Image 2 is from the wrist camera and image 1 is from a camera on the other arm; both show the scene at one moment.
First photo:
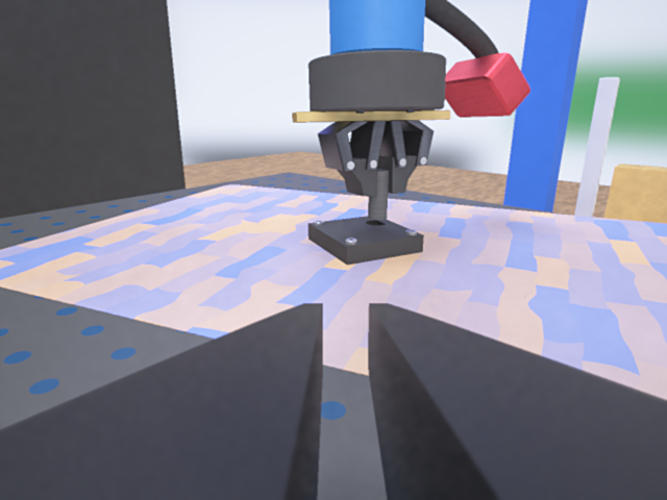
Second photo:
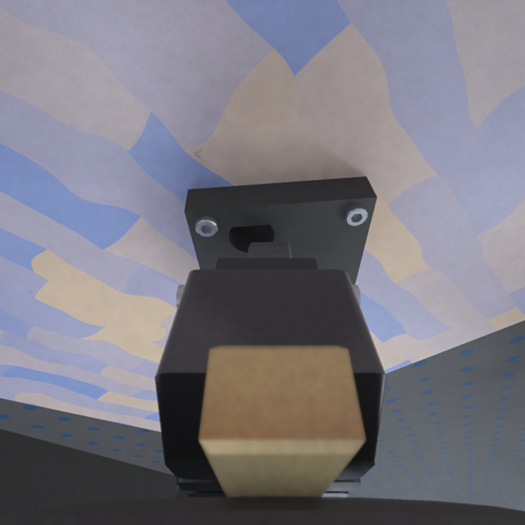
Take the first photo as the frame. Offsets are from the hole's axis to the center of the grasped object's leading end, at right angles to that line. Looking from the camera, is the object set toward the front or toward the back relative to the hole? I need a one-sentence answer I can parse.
It is set toward the front.

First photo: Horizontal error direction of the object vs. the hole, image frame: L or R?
R

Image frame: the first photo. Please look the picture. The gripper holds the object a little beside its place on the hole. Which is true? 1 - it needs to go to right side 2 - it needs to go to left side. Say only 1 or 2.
2

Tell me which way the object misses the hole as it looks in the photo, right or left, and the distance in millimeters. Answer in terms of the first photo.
Right, 1 millimeter

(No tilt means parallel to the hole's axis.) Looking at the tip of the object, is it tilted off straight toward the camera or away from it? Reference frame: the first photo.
Toward

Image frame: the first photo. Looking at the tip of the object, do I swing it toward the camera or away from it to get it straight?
Away

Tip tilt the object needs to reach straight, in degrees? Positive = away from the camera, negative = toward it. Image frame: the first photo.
+2°
